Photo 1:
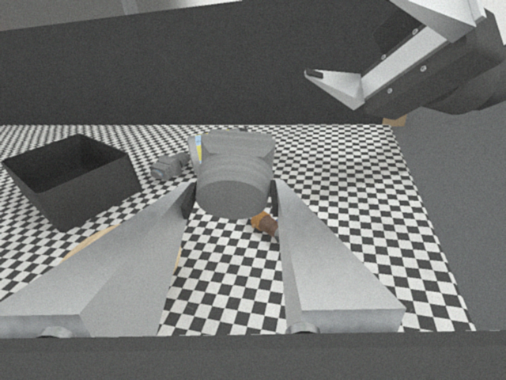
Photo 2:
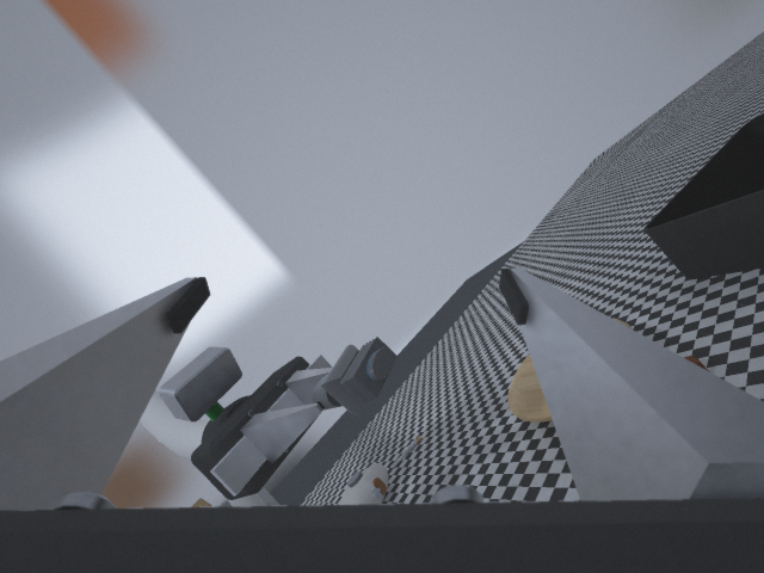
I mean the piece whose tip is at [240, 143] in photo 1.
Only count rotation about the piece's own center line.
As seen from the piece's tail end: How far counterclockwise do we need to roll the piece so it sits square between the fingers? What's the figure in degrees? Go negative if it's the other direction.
7
